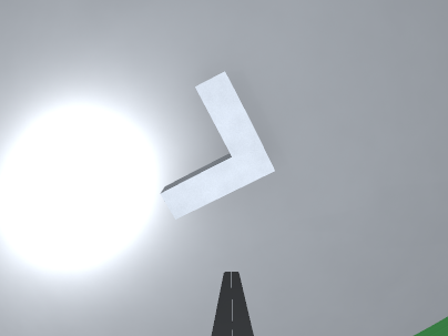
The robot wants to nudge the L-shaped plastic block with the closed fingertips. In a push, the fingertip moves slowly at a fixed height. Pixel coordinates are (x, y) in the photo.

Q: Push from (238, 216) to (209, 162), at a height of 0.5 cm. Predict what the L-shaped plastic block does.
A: It slides, and turns clockwise by about 20° (seen from above).

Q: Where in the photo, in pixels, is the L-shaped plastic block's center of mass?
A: (221, 153)

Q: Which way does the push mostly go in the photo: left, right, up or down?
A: up
